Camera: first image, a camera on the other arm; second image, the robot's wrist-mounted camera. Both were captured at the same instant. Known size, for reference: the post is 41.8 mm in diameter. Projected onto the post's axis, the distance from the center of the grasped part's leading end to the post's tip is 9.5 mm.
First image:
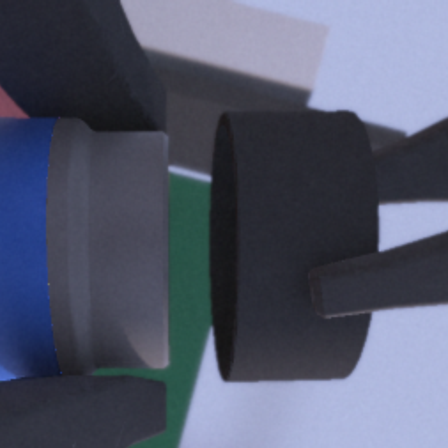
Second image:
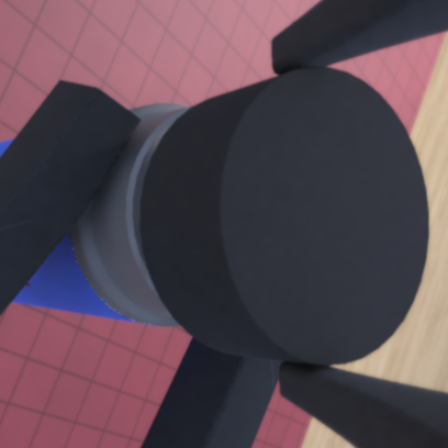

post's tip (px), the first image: (168, 253)
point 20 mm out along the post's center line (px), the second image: (294, 211)
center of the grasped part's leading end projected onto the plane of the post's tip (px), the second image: (218, 226)
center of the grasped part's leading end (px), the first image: (221, 251)
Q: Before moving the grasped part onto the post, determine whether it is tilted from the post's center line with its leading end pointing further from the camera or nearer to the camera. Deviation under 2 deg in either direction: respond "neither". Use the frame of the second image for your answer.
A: neither
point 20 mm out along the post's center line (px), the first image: (277, 254)
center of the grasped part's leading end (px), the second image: (250, 225)
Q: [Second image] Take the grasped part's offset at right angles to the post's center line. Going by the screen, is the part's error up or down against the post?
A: The error is down on the screen.
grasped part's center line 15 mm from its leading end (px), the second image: (308, 219)
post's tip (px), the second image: (222, 214)
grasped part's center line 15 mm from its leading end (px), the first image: (303, 250)
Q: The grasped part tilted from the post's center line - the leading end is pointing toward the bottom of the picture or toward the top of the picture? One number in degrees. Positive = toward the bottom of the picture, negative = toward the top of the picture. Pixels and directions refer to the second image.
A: 3
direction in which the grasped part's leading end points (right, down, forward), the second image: [-0.63, 0.00, 0.78]
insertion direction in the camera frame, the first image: [-1.00, 0.00, -0.01]
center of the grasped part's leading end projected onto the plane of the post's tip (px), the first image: (168, 251)
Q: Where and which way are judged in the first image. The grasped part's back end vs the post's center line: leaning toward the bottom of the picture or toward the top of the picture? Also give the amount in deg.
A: 1 deg up
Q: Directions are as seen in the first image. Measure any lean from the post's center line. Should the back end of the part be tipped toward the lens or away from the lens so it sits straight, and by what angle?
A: Toward the lens, 3°
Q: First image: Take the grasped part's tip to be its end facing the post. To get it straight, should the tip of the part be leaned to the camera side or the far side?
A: Lean it 3° to the far side.
